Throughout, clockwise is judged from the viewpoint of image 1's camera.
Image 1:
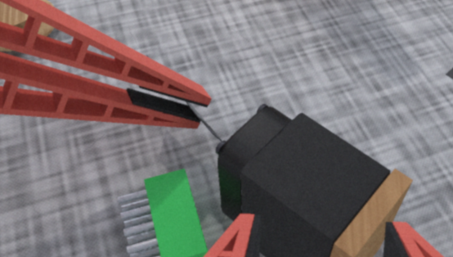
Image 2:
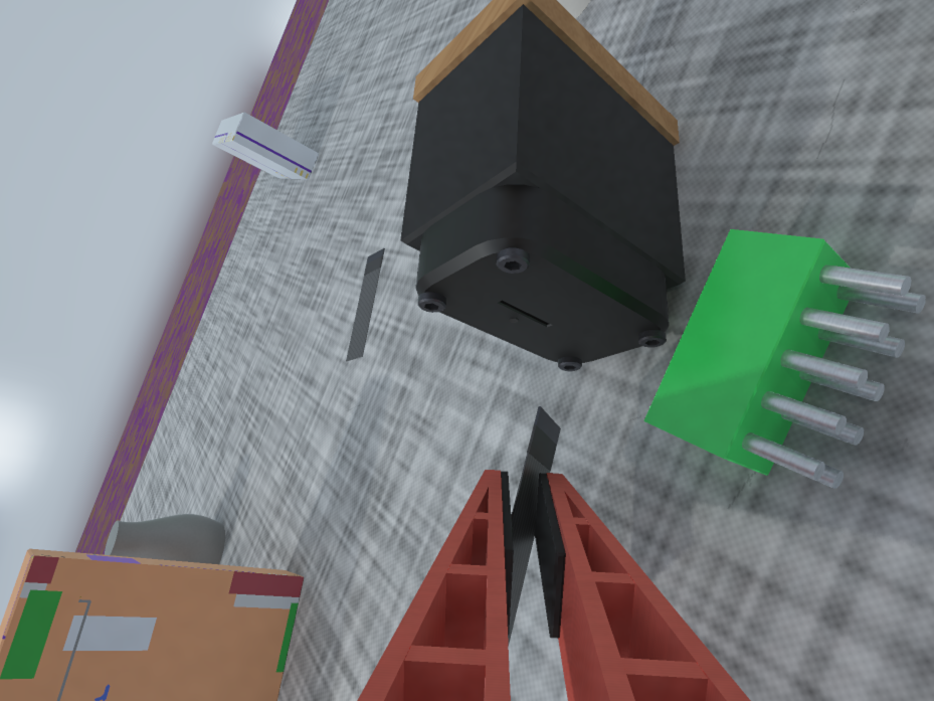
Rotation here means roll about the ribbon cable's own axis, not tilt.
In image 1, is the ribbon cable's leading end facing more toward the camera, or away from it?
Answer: toward
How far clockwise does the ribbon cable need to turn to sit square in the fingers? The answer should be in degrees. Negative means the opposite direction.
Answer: -24.4
